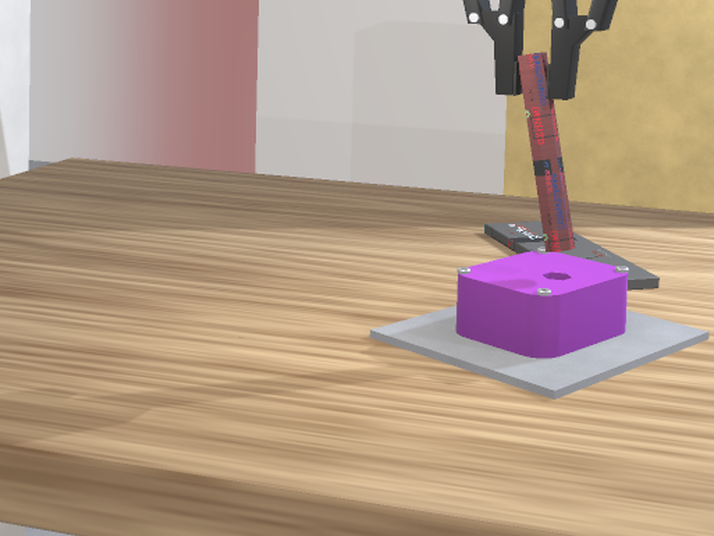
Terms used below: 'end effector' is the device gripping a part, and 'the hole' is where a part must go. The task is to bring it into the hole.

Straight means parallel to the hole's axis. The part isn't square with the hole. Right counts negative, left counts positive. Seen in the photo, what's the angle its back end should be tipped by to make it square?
-11°

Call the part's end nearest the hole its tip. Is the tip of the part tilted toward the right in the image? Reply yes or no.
yes

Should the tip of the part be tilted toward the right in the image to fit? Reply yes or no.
no

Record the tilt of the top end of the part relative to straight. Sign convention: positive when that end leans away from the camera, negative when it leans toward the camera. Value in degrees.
6°

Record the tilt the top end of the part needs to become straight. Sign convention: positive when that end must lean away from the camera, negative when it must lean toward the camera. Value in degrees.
-6°

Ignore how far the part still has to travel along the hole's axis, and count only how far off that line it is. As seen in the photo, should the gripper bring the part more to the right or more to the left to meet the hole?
It should bring it more to the left.
